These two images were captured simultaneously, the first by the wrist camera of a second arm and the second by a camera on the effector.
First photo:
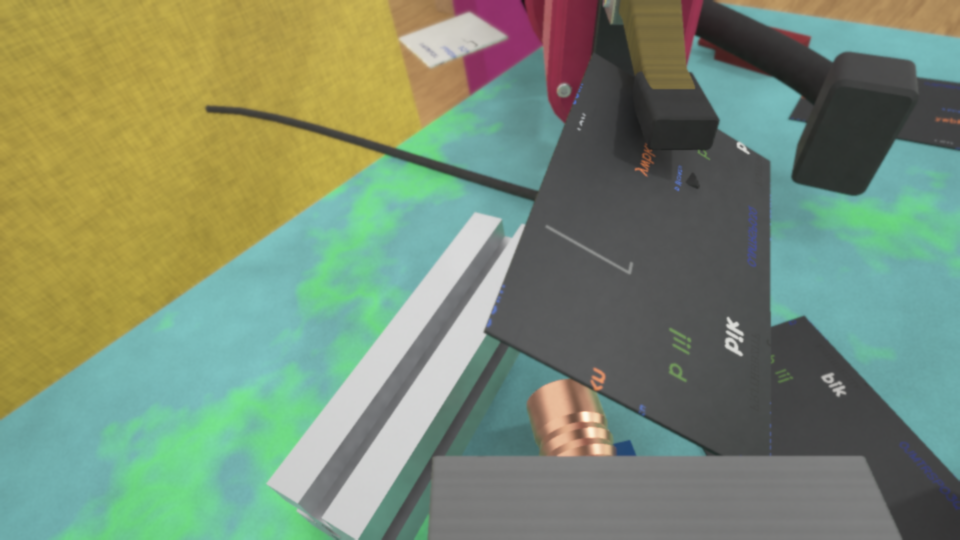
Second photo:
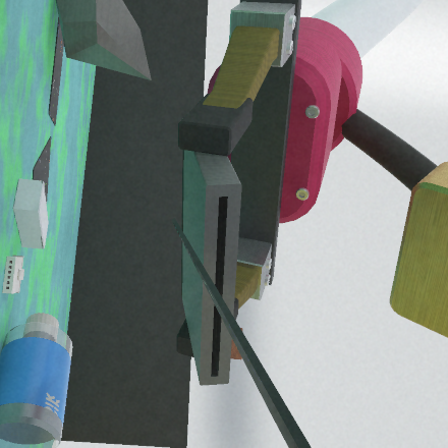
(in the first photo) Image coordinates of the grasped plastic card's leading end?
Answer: (631, 410)
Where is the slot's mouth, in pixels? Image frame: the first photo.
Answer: (641, 466)
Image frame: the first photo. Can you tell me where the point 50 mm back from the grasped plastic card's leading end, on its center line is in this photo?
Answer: (666, 202)
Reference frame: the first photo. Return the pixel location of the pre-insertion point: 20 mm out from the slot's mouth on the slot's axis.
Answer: (619, 350)
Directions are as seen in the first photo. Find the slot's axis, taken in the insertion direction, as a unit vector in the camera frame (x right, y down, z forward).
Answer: [-0.01, 0.76, -0.65]
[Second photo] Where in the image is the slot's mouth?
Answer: (218, 294)
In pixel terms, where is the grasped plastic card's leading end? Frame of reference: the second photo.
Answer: (224, 319)
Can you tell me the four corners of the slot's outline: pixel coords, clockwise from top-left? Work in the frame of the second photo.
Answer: (218, 198), (227, 197), (218, 375), (210, 375)
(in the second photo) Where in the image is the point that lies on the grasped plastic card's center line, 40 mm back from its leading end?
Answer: (280, 420)
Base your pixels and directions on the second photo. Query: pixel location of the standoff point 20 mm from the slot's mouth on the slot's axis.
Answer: (236, 354)
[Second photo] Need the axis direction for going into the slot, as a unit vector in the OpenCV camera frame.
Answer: [-0.07, -0.44, 0.89]
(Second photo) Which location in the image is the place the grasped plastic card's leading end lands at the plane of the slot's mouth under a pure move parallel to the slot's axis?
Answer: (217, 294)
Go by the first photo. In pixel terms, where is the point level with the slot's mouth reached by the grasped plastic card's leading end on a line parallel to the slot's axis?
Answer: (642, 467)
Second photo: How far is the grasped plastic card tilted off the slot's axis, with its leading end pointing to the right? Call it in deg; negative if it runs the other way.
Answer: -6
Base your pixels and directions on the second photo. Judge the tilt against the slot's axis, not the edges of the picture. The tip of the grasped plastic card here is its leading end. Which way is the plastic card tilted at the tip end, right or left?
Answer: Left
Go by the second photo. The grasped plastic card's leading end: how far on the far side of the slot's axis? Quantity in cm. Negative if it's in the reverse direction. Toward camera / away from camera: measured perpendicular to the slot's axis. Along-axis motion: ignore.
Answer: -0.03
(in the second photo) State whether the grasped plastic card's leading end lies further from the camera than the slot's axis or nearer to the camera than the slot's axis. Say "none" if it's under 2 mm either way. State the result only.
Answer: none
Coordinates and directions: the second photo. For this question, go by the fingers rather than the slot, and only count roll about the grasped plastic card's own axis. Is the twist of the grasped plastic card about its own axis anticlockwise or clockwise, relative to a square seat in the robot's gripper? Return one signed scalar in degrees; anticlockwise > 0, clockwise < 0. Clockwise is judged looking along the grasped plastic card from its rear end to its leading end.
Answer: 27
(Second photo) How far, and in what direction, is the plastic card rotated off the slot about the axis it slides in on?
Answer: 24 degrees counterclockwise
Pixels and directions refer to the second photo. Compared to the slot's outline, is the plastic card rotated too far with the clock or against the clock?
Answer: against
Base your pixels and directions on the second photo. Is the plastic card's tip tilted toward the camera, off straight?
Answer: No.
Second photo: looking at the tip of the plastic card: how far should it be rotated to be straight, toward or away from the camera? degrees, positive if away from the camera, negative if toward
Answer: -17°
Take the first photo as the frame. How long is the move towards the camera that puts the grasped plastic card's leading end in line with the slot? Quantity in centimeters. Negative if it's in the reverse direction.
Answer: 0.04
